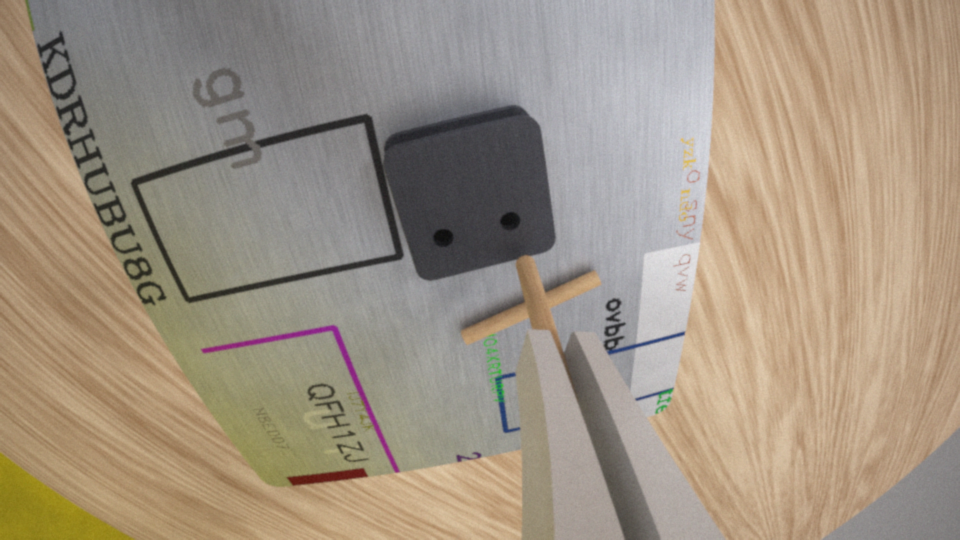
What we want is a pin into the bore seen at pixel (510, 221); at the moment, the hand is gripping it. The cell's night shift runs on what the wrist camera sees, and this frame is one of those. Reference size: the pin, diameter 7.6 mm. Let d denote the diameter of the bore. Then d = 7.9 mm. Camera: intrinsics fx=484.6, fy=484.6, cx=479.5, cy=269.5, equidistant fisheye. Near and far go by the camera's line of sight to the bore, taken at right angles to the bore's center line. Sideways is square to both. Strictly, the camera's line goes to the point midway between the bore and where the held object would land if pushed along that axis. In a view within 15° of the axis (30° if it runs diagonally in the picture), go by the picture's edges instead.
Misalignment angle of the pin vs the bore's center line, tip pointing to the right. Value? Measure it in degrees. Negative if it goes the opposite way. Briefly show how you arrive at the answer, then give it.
Tip at (525, 263)
30 mm back along its center line: (539, 313)
If it were straight, that would be at (545, 310)
The difference has a component of 6.6 px to the left
At about 2.96 px/mm, that's 6.6 / 2.96 = 2.2 mm
Its tail end leans asin(2.2 / 30) = 4° that way, so its tip points to the right
Answer: +4
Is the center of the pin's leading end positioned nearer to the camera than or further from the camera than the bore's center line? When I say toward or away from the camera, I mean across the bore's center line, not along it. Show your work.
Tip at (525, 263), bore at (510, 221)
Gap along the axis ≈ 5.6 mm
Pushed straight in, it lands at (521, 256)
Its miss has a component of 36.7 px further from the camera
Scale that way ≈ 2.19 px/mm
Offset = 36.7 / 2.19 = 16.8 mm
Answer: further
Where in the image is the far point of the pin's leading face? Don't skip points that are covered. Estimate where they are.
(528, 271)
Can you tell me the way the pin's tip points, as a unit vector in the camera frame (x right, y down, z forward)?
[-0.09, -0.56, 0.82]
